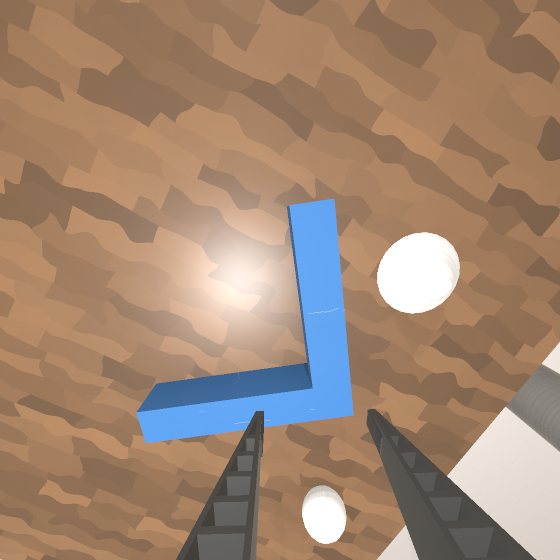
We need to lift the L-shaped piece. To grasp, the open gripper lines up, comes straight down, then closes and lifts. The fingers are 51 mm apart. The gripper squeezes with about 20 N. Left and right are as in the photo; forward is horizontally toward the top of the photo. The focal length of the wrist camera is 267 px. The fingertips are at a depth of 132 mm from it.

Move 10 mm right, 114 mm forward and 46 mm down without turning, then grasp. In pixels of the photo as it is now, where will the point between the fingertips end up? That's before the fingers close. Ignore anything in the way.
(328, 184)

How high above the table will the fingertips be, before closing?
19 mm

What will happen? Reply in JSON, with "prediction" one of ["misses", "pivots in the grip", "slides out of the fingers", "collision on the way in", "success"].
{"prediction": "misses"}

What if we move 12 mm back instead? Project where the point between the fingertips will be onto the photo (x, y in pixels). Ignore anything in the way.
(314, 438)

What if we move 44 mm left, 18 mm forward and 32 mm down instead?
(233, 353)

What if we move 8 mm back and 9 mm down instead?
(312, 417)

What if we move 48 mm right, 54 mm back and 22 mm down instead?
(383, 463)
